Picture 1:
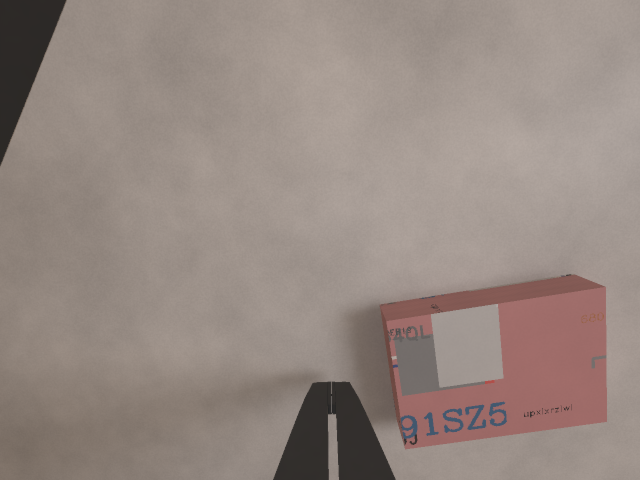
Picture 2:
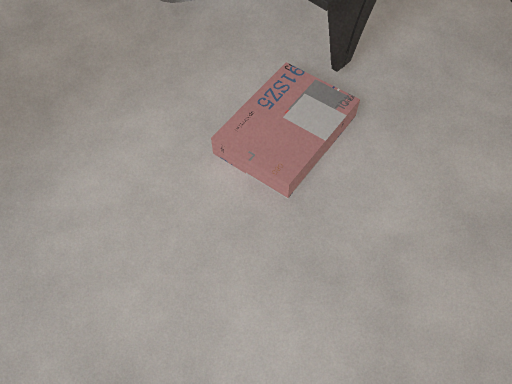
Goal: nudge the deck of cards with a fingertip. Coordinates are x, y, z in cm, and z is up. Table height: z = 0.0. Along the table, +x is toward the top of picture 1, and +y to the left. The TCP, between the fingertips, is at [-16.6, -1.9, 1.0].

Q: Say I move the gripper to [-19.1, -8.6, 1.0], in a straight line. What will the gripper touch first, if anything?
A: The deck of cards

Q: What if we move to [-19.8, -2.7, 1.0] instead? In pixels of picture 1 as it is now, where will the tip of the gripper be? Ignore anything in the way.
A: [346, 445]
